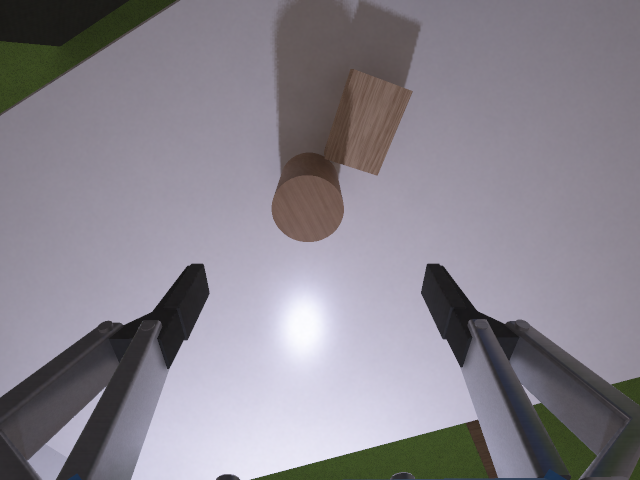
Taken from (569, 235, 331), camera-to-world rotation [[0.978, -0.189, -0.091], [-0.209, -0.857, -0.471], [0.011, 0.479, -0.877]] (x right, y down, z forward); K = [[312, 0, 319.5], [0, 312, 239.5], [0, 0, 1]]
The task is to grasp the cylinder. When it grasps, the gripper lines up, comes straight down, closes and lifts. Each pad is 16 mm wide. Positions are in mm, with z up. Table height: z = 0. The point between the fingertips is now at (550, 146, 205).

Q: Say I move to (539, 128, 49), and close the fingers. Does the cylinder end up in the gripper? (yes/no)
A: yes

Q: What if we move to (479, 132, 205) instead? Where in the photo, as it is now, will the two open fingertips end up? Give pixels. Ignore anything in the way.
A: (92, 324) and (292, 323)

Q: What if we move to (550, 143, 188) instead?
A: (219, 265) and (414, 265)
